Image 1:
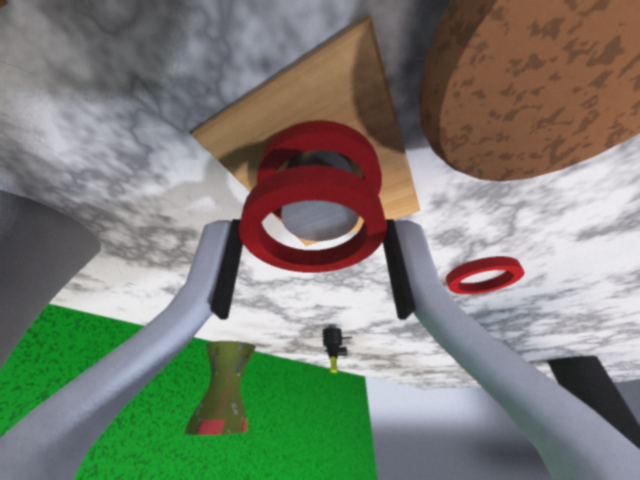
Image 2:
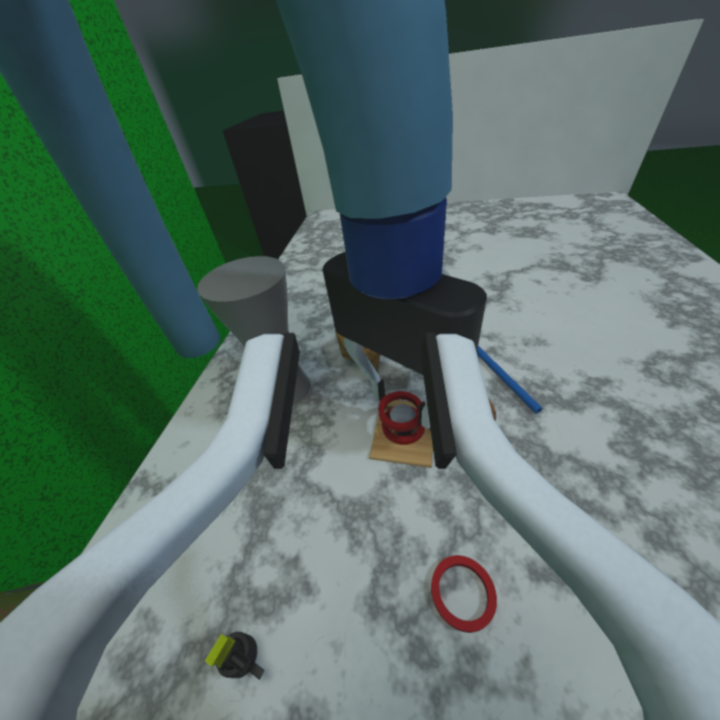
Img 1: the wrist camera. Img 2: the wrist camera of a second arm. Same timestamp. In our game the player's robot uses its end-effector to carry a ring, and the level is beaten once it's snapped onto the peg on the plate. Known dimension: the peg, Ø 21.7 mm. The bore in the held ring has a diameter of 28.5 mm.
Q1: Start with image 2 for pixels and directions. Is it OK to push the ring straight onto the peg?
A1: Yes. It's lined up and straight, so guide it straight on.
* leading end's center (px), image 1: (312, 221)
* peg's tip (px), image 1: (320, 219)
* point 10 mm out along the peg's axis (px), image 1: (321, 249)
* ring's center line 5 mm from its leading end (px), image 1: (313, 235)
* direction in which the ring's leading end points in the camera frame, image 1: [-0.02, -0.81, 0.59]
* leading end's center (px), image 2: (400, 412)
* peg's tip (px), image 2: (403, 414)
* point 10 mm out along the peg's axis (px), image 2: (402, 407)
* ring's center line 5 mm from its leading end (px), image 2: (400, 409)
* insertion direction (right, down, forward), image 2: [0.11, 0.72, 0.69]
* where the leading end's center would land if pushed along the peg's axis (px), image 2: (400, 413)
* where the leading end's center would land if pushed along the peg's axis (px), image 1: (312, 219)
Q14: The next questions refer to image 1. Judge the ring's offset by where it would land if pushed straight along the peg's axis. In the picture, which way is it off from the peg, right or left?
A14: left
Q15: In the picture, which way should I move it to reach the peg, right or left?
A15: right
